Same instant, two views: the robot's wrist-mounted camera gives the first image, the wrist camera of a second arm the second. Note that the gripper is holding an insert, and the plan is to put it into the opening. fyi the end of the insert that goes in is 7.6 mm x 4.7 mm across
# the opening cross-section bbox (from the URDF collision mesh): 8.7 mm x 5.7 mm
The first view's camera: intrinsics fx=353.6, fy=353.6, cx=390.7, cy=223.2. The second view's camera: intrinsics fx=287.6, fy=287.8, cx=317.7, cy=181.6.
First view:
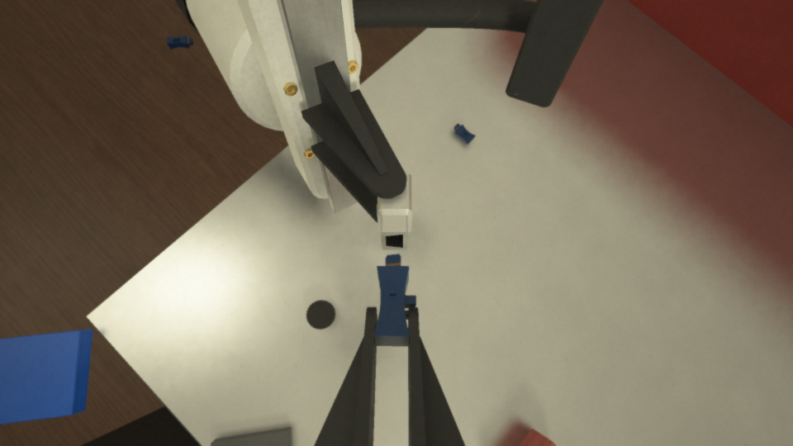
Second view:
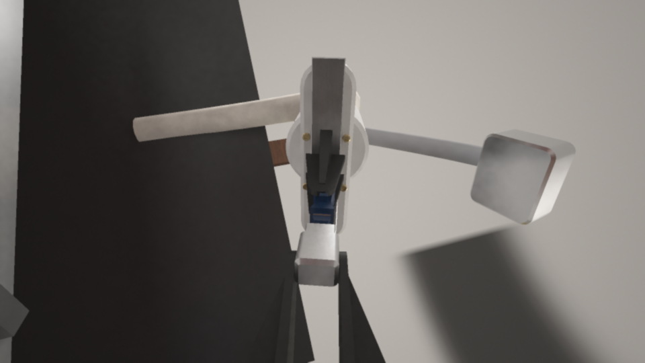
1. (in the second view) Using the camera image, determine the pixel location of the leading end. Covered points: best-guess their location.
x=321, y=224
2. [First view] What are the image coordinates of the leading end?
x=393, y=258
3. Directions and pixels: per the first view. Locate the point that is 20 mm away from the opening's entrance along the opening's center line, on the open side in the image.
x=393, y=300
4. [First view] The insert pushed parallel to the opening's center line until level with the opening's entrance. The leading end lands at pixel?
x=393, y=241
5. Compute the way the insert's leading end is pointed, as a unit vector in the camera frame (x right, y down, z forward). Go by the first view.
[0.02, -0.84, 0.55]
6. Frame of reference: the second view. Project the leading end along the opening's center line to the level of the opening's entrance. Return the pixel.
x=320, y=233
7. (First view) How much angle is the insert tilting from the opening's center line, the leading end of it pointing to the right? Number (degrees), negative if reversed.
0
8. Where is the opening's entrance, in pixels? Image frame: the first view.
x=394, y=241
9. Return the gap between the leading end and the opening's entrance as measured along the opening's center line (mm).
6 mm
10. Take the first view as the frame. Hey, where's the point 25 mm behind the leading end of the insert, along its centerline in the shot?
x=392, y=339
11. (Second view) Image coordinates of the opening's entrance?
x=320, y=232
